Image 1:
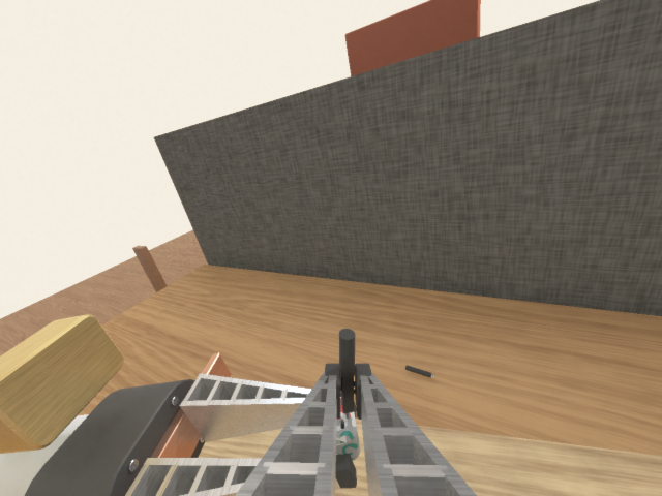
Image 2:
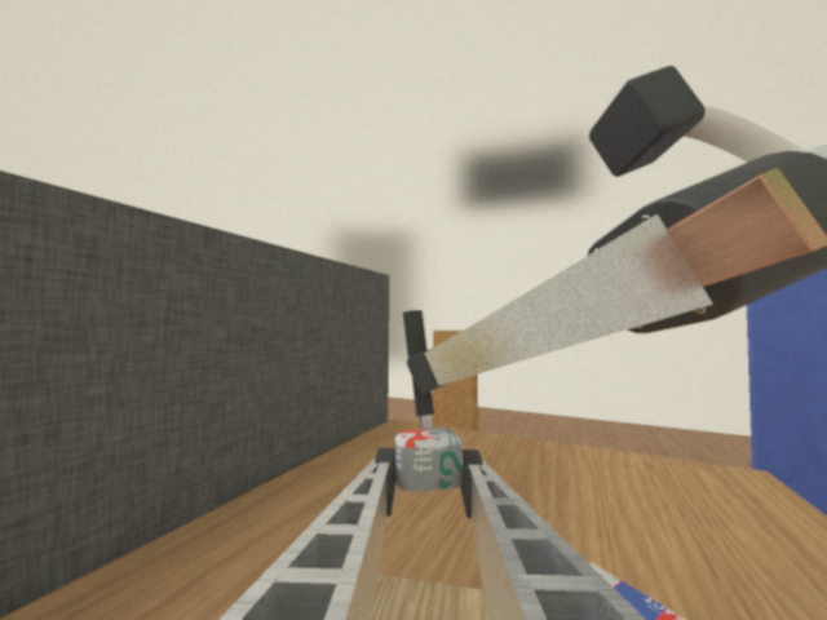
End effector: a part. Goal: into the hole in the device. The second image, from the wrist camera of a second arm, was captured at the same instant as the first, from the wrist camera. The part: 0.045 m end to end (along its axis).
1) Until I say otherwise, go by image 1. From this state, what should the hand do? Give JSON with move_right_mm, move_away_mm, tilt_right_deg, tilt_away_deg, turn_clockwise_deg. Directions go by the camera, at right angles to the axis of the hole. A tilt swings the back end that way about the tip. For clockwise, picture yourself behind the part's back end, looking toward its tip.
{"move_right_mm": -3.2, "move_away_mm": -3.3, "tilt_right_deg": -9, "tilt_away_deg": -5, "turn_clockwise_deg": 2}

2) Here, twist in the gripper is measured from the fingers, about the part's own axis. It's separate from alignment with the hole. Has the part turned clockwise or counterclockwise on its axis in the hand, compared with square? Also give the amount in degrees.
8.5 degrees counterclockwise
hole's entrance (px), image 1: (342, 424)
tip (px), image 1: (347, 415)
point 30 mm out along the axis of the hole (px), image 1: (332, 378)
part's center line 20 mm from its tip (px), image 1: (347, 381)
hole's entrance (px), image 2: (437, 431)
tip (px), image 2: (426, 428)
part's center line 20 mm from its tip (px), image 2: (420, 375)
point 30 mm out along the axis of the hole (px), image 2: (436, 350)
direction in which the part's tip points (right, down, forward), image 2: [0.12, 0.97, -0.21]
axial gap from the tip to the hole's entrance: 0.6 mm
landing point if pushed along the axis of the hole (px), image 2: (426, 430)
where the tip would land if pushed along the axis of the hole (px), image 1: (347, 415)
